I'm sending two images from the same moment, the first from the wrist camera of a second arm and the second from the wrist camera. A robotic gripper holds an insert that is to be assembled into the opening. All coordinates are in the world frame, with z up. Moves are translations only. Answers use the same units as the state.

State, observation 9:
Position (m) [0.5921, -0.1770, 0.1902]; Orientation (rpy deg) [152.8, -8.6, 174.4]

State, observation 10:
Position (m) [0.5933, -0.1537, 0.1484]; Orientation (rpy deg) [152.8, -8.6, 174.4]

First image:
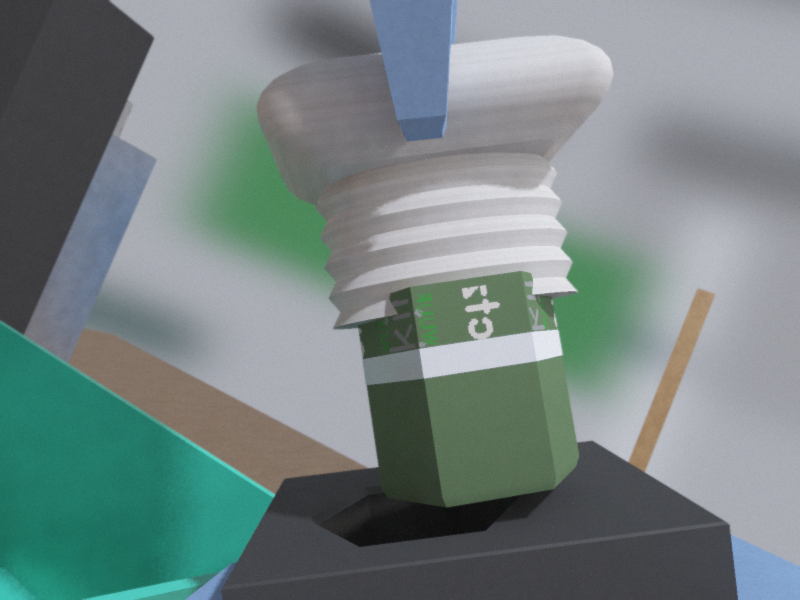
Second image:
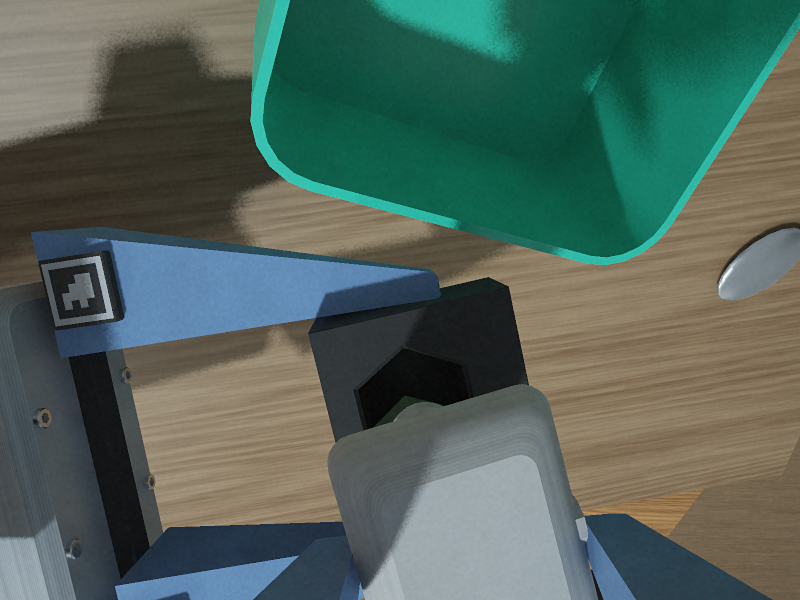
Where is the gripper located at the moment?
[0.5933, -0.1537, 0.1484]
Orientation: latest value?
[152.8, -8.6, 174.4]
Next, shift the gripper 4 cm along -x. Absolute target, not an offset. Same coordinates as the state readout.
[0.5533, -0.1537, 0.1484]
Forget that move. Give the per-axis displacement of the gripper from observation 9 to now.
[0.0012, 0.0233, -0.0418]
